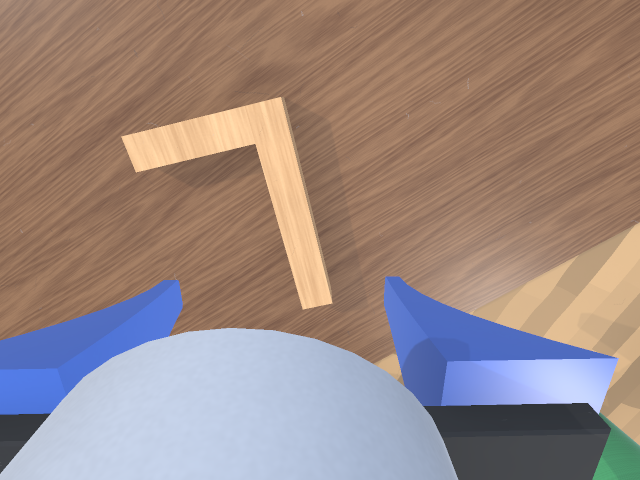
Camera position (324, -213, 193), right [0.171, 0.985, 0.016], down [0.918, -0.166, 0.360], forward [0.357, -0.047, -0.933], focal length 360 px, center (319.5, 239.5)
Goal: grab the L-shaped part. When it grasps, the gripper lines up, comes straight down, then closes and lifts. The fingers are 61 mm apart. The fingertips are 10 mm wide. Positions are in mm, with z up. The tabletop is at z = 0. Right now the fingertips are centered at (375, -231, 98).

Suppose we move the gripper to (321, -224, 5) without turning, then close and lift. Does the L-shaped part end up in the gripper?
No

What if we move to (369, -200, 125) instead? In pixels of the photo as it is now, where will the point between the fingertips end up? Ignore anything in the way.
(405, 304)

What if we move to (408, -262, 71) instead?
(232, 341)

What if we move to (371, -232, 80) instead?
(282, 255)

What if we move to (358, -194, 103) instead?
(404, 222)

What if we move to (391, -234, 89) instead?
(288, 321)

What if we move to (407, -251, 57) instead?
(261, 315)

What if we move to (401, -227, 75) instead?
(313, 318)

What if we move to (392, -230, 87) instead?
(301, 317)
